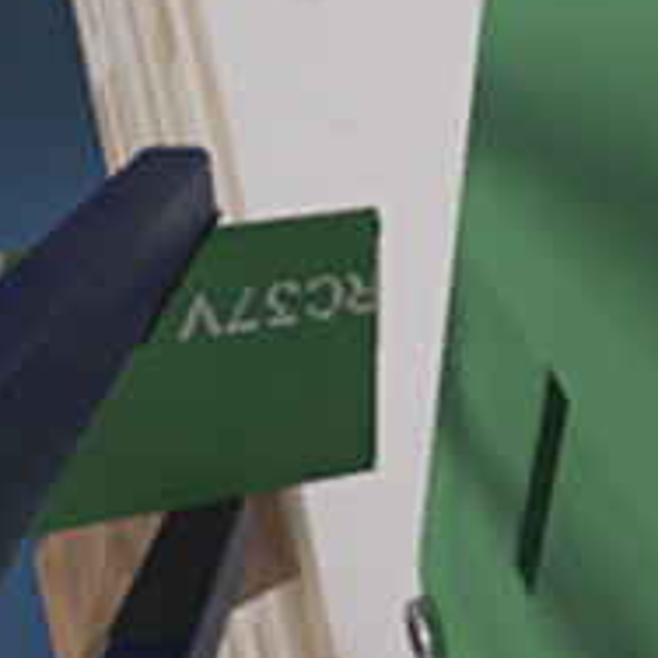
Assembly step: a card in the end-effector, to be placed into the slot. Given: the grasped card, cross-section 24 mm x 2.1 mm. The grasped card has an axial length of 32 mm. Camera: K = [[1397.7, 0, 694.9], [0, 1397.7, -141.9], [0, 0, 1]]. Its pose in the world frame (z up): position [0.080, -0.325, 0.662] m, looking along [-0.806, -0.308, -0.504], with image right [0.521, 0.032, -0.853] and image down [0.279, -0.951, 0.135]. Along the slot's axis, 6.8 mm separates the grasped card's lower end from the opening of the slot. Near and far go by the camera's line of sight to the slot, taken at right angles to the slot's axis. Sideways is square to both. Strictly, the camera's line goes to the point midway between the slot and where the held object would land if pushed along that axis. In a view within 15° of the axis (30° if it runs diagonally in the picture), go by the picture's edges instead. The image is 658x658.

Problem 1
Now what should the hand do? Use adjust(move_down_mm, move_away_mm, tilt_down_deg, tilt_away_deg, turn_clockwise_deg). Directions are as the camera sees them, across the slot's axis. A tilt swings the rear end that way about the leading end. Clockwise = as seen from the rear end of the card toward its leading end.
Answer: adjust(14.9, -9.5, 9, -5, 17)
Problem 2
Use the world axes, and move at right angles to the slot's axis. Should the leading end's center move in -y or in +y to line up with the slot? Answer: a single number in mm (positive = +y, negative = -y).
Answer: -5
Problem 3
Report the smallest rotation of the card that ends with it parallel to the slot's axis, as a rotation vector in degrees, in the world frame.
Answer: [3, 10, 0]
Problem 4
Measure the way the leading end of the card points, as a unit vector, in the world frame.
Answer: [0.17, -0.06, -0.98]
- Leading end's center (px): (377, 340)
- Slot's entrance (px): (537, 489)
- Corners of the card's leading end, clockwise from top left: (377, 205), (381, 218), (377, 470), (373, 455)
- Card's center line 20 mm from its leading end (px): (118, 381)
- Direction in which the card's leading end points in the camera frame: [0.93, -0.03, 0.37]
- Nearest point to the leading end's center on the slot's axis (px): (456, 522)
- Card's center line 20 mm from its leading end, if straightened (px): (124, 421)
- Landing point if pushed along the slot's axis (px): (453, 316)
